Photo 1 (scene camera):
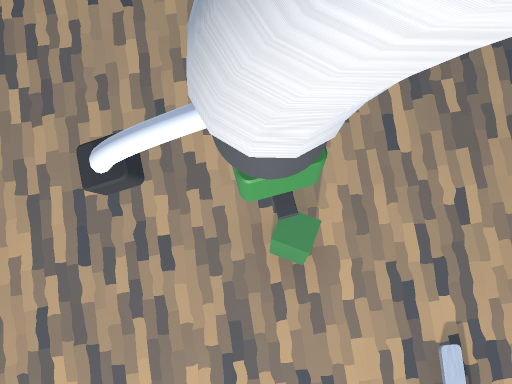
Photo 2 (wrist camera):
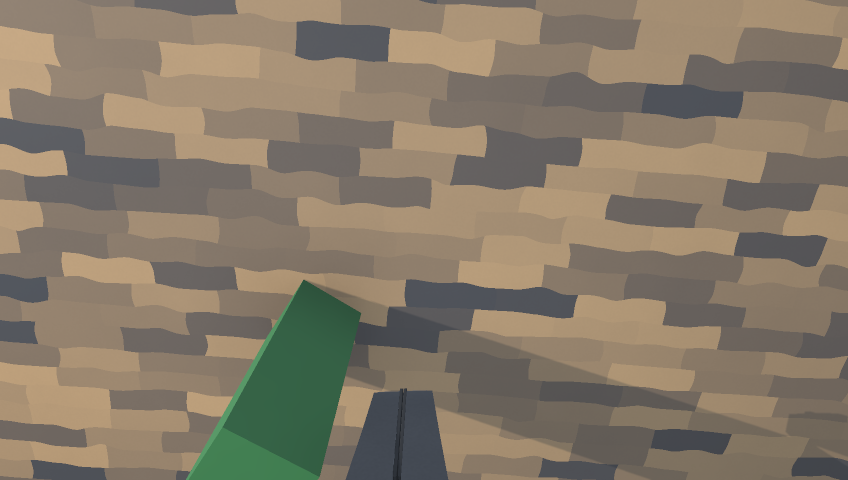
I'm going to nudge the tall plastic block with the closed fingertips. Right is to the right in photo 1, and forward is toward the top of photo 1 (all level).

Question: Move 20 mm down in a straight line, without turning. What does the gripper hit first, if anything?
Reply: Nothing
